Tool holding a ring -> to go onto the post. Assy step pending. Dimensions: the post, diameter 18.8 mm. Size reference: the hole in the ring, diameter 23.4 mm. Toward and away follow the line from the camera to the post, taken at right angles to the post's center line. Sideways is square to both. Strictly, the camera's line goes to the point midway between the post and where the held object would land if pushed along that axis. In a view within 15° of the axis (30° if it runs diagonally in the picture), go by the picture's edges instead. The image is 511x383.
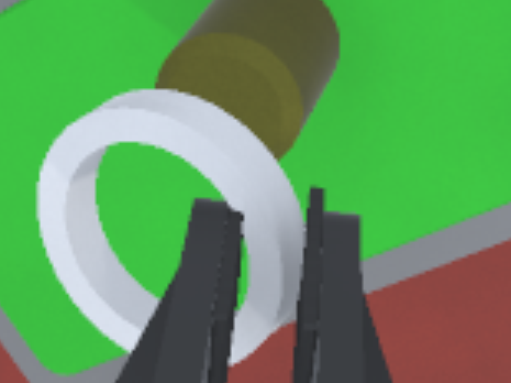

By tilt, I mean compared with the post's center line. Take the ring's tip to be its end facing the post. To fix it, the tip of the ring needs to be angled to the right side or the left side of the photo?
It needs to be angled to the left side.
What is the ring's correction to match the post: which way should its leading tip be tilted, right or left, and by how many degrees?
Left, 13 degrees
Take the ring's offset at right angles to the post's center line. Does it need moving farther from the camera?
No.
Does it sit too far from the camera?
Yes.
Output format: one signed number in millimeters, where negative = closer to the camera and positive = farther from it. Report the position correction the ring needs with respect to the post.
-1.8
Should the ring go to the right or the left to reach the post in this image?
The left
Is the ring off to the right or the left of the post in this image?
The right
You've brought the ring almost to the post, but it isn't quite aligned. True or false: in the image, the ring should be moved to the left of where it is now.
True
